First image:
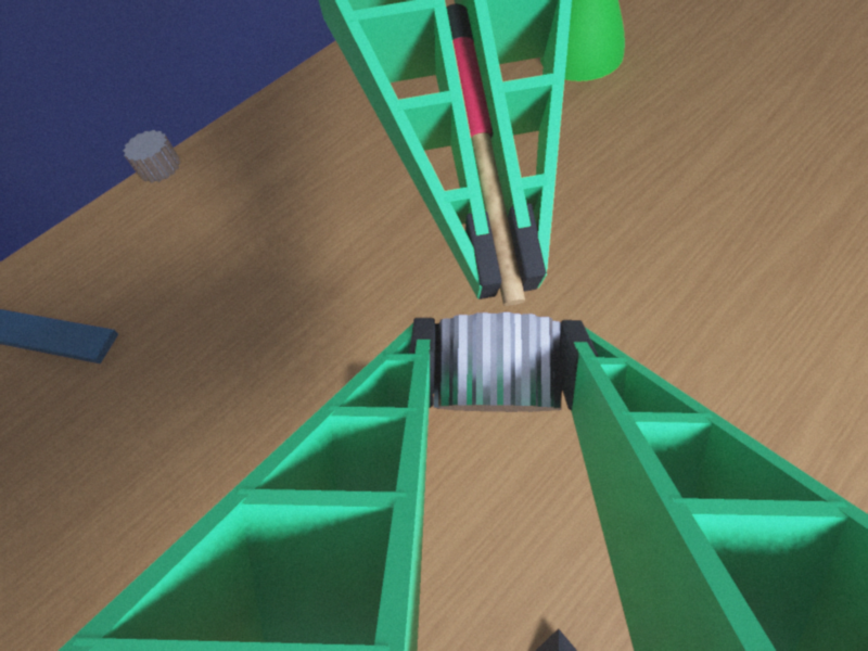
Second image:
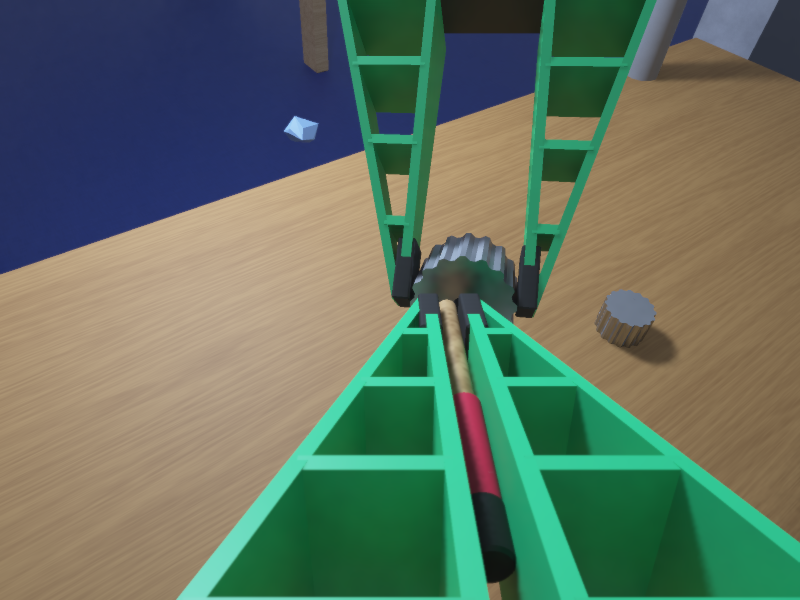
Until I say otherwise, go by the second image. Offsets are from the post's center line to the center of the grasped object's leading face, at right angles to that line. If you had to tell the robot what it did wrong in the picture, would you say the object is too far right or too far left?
I'd say it's too far right.

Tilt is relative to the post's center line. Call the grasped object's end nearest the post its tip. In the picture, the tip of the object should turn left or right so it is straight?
right

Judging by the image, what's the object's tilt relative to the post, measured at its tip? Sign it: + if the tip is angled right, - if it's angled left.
-11°

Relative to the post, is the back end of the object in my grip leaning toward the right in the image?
Yes

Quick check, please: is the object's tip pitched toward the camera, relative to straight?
Yes

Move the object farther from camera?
No

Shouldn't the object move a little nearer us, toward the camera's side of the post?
Yes
